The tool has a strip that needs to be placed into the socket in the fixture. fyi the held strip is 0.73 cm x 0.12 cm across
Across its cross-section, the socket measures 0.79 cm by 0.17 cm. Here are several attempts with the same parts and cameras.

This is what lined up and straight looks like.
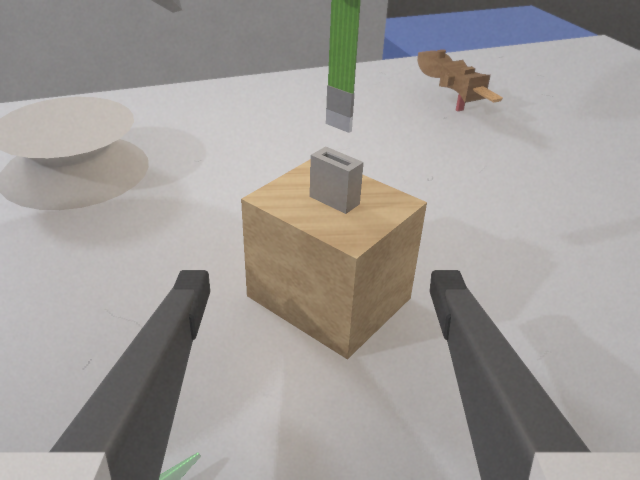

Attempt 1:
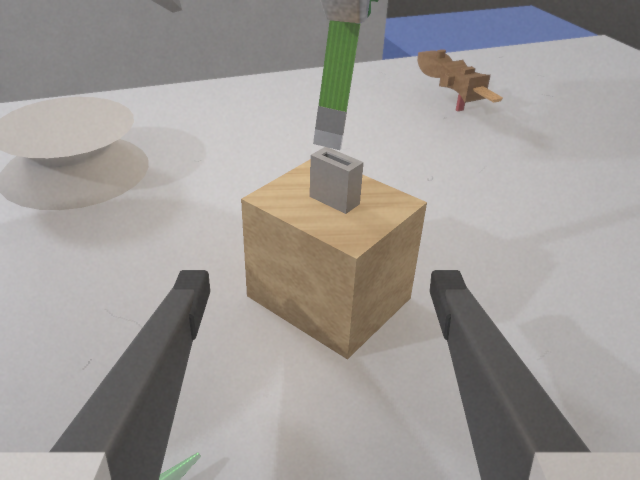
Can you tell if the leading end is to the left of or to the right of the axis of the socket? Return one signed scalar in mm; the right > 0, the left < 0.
-2.7
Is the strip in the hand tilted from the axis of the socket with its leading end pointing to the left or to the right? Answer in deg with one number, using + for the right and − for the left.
-5
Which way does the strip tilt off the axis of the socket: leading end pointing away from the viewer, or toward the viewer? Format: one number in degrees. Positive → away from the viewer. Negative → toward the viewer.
-9
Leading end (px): (327, 146)
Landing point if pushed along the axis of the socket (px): (326, 152)
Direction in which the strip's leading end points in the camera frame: [-0.13, 0.87, 0.48]

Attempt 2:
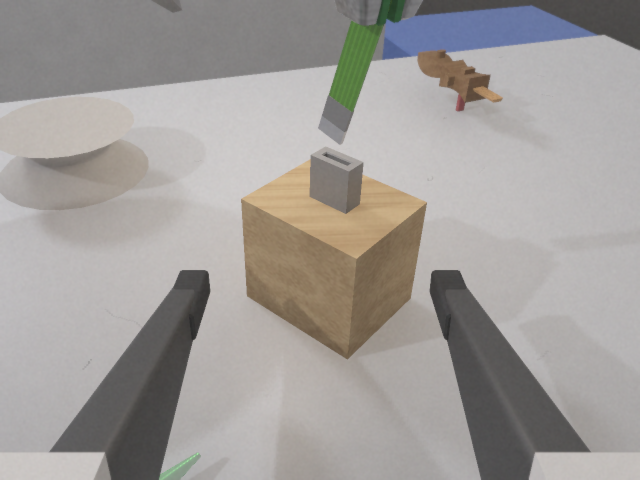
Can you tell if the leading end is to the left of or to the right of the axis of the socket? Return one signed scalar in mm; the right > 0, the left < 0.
-1.9
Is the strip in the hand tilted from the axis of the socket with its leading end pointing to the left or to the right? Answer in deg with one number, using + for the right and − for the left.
-13
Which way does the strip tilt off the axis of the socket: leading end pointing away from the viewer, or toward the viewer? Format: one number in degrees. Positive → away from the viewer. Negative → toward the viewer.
+11
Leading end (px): (330, 135)
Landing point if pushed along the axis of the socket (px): (329, 161)
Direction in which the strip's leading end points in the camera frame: [-0.24, 0.64, 0.73]

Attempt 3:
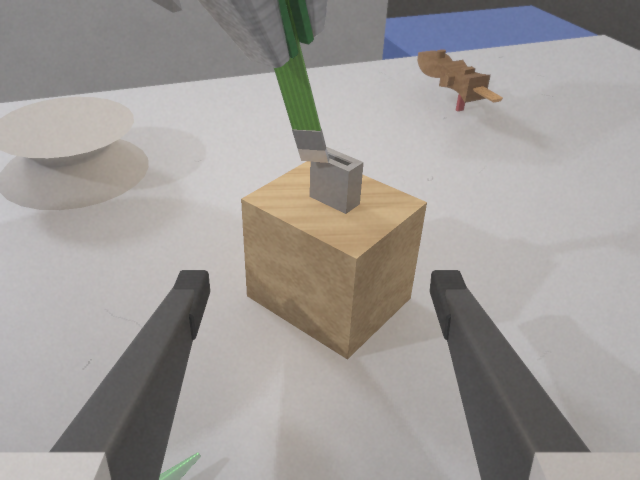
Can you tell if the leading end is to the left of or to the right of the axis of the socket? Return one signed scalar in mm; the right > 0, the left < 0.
-5.5
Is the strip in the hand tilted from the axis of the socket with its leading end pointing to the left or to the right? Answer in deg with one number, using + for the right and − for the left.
+13
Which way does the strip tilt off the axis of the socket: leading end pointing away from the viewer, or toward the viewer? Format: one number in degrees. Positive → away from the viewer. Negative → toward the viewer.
+13
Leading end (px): (315, 160)
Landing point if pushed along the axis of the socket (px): (315, 163)
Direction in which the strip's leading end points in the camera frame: [0.20, 0.63, 0.75]
